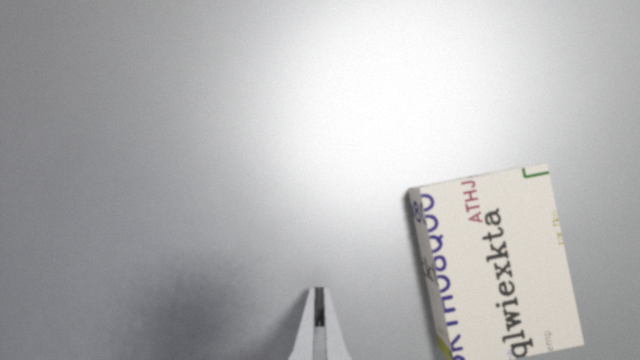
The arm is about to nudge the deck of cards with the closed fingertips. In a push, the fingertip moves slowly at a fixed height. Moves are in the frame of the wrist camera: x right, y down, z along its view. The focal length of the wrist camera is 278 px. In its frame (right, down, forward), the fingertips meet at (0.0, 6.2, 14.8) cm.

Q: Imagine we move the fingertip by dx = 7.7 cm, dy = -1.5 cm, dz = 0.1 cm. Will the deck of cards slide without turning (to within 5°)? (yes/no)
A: yes

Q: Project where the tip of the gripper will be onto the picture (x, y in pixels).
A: (463, 267)

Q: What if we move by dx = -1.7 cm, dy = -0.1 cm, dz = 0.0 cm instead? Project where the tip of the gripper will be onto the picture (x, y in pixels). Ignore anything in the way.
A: (287, 294)

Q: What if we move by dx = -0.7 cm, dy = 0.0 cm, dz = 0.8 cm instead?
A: (306, 290)
